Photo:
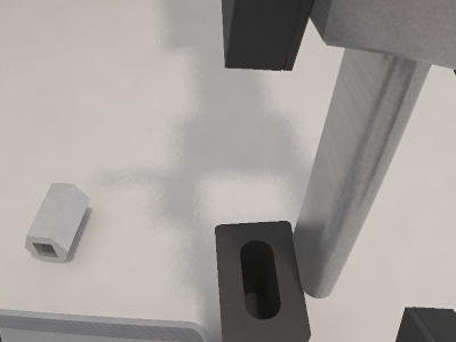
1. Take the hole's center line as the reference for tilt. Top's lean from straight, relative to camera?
5° away from the camera.
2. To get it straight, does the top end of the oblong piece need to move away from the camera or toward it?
Toward
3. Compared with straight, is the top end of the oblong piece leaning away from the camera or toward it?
Away
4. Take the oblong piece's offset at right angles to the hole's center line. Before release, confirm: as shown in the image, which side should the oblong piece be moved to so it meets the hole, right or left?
Left
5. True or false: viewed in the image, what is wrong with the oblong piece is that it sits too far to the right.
True
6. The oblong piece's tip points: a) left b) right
a
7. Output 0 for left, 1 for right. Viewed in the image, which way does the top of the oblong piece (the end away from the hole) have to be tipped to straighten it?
0
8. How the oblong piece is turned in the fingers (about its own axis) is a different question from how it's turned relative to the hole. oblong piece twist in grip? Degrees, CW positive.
+2°
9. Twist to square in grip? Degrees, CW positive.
-2°
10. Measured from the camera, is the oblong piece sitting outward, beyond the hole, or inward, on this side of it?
Outward
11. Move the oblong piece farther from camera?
No
